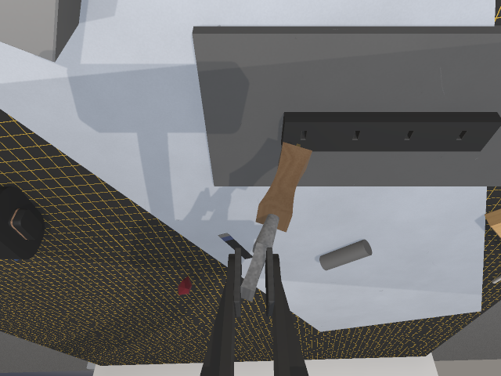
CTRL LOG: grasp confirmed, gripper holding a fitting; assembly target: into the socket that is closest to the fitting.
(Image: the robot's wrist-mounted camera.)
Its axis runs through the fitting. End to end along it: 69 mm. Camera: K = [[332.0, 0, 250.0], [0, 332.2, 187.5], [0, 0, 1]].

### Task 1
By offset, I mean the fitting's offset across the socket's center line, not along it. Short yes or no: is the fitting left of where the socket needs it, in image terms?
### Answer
Yes
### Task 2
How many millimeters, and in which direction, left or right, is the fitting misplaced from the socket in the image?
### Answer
3.4 mm, left
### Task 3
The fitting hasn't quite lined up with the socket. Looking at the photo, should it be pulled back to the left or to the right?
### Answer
It should be pulled back to the right.
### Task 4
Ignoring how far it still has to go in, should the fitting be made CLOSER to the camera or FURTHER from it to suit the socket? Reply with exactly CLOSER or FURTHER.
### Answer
FURTHER
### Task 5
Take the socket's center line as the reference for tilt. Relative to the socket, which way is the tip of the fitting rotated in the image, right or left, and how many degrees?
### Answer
Right, 18.6 degrees
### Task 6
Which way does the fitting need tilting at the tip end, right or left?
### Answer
Left
